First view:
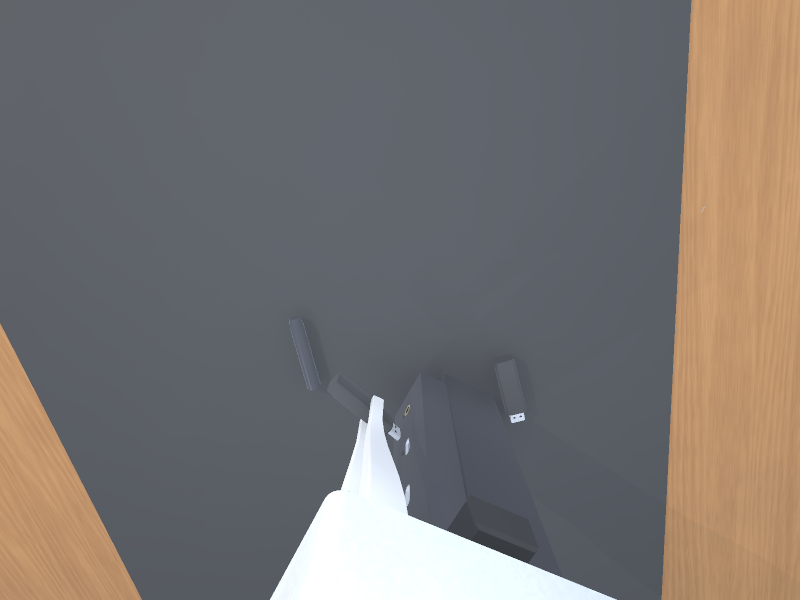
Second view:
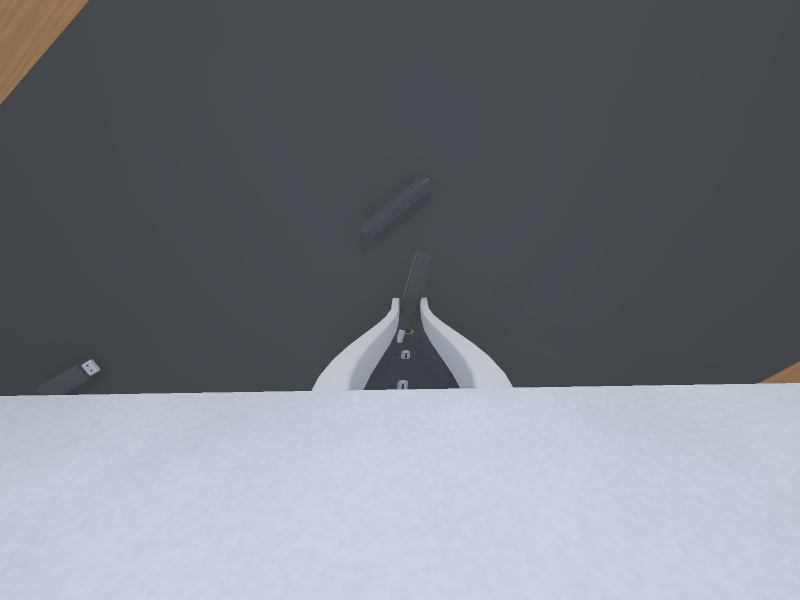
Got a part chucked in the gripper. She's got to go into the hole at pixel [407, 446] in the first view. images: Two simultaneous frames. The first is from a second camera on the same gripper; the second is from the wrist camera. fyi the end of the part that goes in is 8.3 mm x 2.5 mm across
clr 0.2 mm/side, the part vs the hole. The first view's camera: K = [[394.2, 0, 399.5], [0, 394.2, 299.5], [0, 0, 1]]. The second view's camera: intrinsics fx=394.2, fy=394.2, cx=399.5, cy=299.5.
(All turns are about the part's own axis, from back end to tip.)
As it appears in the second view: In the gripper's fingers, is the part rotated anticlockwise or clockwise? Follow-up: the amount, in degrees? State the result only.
0°
